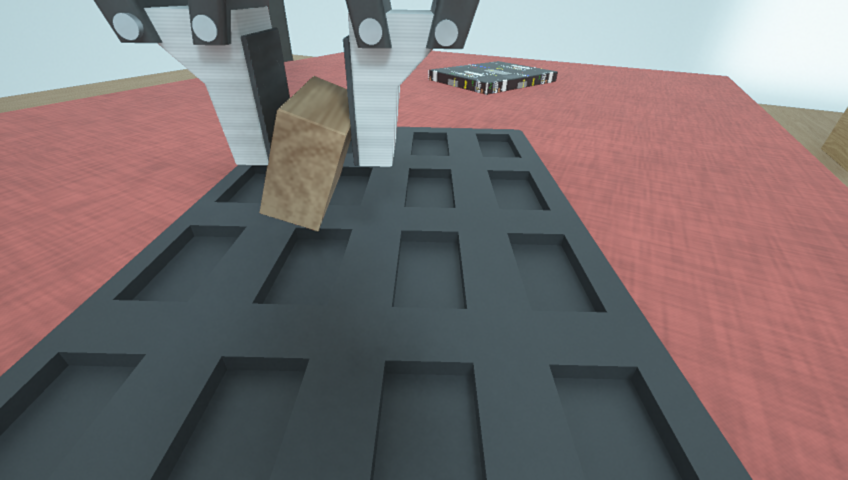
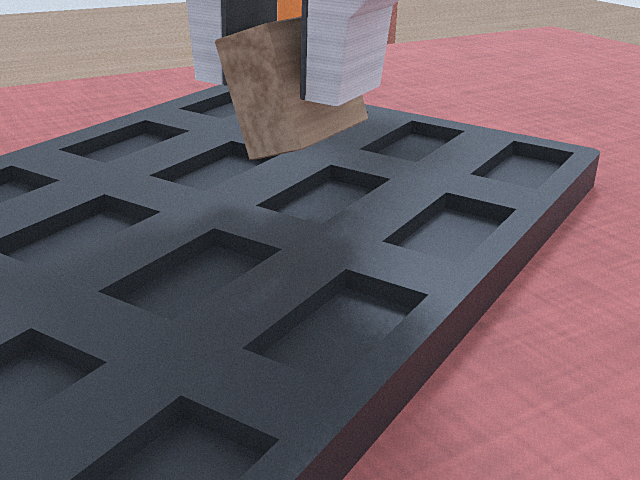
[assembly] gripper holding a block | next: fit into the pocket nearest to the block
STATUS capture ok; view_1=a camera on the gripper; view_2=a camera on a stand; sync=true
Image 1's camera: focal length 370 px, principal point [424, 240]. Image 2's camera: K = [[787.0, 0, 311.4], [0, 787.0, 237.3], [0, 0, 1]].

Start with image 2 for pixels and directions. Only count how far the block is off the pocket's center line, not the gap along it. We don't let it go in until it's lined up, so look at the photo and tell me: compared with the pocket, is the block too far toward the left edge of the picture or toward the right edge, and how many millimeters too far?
Toward the left edge, 4.0 mm

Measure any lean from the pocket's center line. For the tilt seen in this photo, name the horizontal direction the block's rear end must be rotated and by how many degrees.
Right, 17.2°

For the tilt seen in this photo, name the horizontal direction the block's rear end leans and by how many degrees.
Left, 17.2°

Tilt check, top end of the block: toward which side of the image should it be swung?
Right

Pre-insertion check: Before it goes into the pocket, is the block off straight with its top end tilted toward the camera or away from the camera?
Its top end is tilted 12.4° away from the camera.

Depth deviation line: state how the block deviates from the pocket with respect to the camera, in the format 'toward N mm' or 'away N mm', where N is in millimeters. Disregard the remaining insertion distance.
toward 9.2 mm
